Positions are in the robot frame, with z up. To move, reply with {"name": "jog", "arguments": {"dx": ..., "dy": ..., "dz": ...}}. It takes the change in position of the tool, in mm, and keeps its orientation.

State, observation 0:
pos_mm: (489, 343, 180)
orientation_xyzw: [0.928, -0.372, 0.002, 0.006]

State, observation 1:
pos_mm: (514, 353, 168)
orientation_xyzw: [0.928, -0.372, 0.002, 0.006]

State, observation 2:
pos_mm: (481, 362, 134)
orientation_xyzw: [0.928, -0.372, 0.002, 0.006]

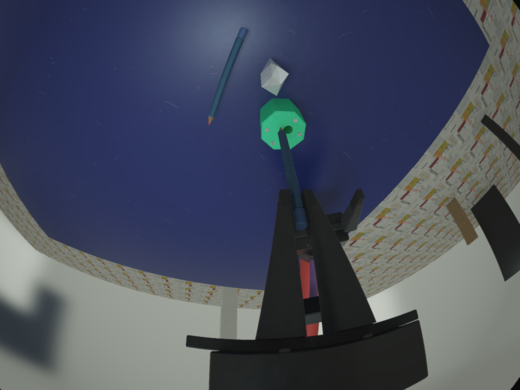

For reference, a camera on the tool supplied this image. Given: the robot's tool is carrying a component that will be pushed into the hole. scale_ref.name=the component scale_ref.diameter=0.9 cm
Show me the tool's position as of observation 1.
(514, 353, 168)

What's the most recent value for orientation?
[0.928, -0.372, 0.002, 0.006]

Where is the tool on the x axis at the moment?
481 mm
